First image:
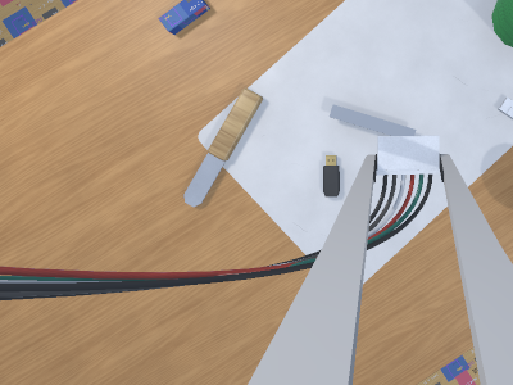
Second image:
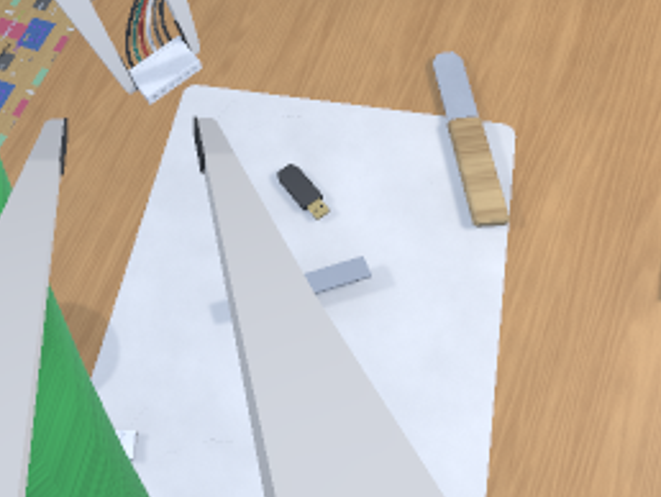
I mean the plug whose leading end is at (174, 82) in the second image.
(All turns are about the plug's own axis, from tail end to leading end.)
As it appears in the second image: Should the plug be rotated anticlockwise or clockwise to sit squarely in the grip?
clockwise

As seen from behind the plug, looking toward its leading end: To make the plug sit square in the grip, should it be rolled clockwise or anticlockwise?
anticlockwise
